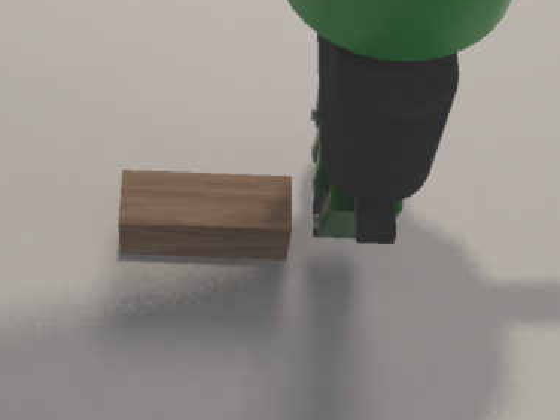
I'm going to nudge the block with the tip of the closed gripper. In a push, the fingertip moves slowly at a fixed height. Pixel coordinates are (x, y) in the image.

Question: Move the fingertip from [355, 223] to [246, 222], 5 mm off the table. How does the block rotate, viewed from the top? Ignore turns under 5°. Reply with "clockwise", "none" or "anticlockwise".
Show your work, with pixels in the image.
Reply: In the image, it goes mostly left.
The center of mass is at [204, 215]. Projected to the push's height, it's at [204, 222].
The push's line passes through the center of mass.
Pushing left, through the center of mass, slides it with almost no turn.
Answer: none
